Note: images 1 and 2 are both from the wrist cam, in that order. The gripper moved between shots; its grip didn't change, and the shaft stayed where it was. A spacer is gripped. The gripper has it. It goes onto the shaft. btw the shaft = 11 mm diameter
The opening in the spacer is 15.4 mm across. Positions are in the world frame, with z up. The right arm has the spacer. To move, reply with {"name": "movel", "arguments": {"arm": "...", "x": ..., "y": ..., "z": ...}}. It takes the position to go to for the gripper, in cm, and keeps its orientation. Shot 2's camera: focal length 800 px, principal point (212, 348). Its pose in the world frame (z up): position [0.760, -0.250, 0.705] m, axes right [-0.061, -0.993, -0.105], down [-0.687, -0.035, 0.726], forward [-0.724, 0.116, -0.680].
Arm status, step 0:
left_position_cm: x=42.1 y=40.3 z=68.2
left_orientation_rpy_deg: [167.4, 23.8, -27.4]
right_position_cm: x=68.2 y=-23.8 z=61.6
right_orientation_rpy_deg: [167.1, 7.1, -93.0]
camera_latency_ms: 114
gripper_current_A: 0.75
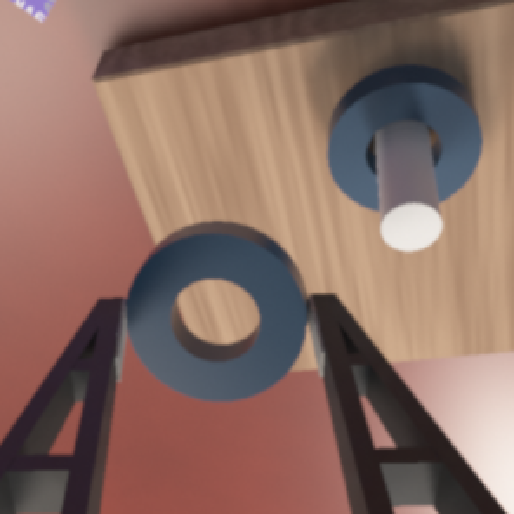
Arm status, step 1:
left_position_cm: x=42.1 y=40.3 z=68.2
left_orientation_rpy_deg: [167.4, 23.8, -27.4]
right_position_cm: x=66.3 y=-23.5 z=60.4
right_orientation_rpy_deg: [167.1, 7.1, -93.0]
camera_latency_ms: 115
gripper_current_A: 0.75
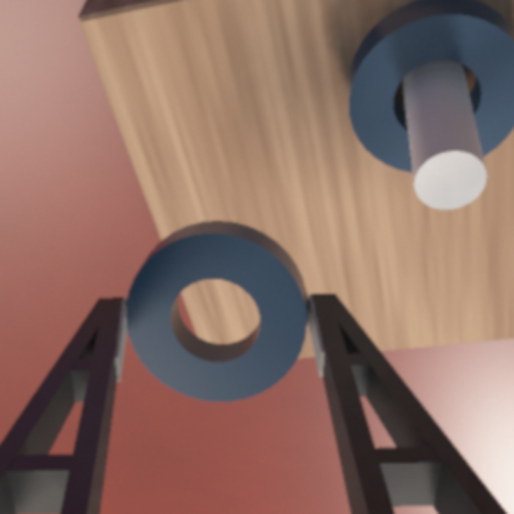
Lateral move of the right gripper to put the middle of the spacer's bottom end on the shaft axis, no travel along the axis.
{"name": "movel", "arguments": {"arm": "right", "x": 68.6, "y": -27.2, "z": 60.4}}

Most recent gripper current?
0.75 A
